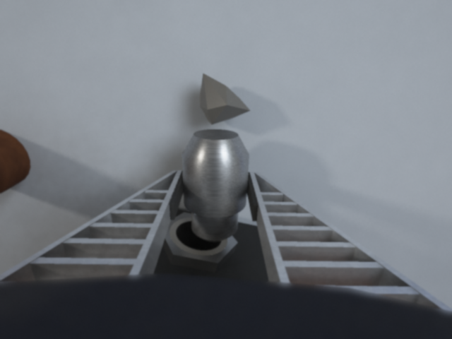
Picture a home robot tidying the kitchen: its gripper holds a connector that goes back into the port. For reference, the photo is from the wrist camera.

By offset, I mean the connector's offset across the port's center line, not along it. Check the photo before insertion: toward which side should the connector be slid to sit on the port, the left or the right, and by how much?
The left, 6 mm
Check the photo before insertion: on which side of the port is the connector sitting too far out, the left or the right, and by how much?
The right, 6 mm
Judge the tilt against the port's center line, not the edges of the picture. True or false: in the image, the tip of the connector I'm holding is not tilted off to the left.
True
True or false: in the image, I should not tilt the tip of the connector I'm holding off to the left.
False
